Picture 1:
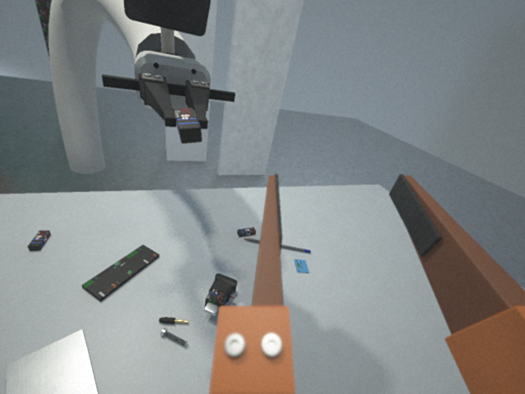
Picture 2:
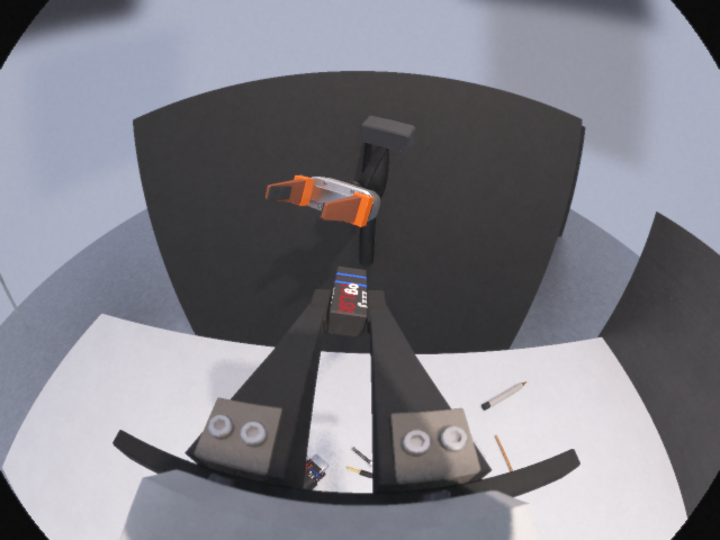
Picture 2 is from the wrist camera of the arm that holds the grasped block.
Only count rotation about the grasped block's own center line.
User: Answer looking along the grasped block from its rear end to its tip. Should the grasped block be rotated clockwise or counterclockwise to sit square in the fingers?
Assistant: Counterclockwise
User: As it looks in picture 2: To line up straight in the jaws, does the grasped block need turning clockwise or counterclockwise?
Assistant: Counterclockwise
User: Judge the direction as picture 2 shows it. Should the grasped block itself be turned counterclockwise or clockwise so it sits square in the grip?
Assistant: Counterclockwise
